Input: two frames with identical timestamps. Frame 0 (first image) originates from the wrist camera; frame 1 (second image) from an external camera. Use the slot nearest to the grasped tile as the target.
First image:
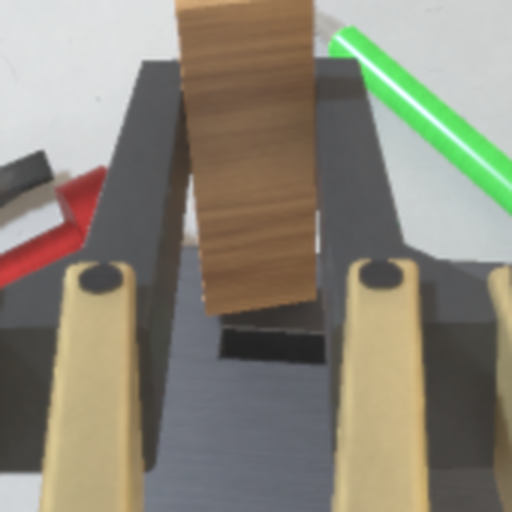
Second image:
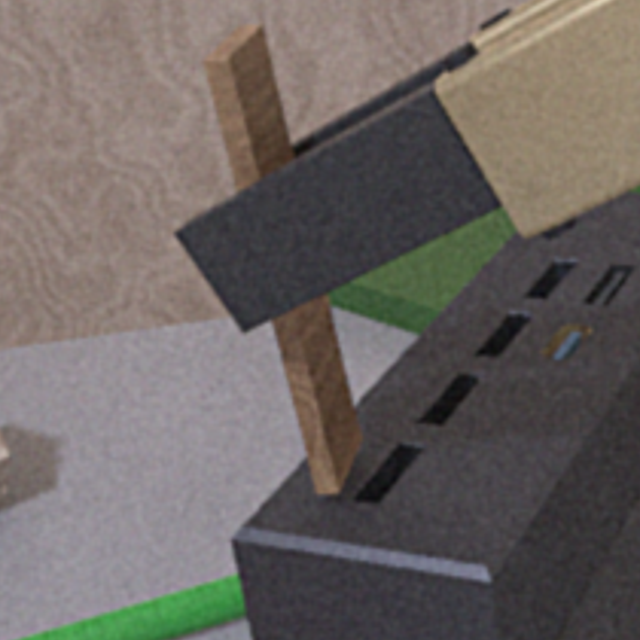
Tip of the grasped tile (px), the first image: (259, 298)
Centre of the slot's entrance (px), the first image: (281, 346)
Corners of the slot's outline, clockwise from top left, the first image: (222, 327), (342, 334), (340, 365), (219, 357)
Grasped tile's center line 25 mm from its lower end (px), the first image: (254, 201)
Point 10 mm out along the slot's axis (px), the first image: (278, 315)
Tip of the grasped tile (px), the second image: (340, 466)
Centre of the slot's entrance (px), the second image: (388, 472)
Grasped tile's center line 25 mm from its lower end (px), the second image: (305, 325)
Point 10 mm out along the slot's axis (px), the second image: (381, 418)
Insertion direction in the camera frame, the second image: [0.04, 0.83, 0.56]
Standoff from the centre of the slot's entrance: 2.2 mm
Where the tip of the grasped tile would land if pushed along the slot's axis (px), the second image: (342, 478)
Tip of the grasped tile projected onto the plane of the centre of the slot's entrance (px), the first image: (260, 305)
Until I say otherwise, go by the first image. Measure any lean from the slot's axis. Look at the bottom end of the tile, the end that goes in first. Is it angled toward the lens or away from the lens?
toward
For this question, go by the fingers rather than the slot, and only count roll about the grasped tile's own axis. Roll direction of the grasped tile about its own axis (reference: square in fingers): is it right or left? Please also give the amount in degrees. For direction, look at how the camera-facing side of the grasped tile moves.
9° right
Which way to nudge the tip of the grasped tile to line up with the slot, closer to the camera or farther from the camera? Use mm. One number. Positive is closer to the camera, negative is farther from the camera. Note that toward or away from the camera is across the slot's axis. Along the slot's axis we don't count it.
7.0
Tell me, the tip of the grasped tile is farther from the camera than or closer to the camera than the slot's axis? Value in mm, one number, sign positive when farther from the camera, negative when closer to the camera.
7.0
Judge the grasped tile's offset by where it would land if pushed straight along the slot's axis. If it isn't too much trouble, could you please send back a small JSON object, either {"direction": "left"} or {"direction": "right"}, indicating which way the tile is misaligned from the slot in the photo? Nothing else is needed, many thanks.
{"direction": "left"}
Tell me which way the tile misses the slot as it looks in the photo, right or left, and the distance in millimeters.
Left, 2.7 millimeters
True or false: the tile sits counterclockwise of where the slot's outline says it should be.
True.
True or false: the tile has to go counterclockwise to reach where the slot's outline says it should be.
False.
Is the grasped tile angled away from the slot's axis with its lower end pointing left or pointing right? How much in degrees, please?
1° left
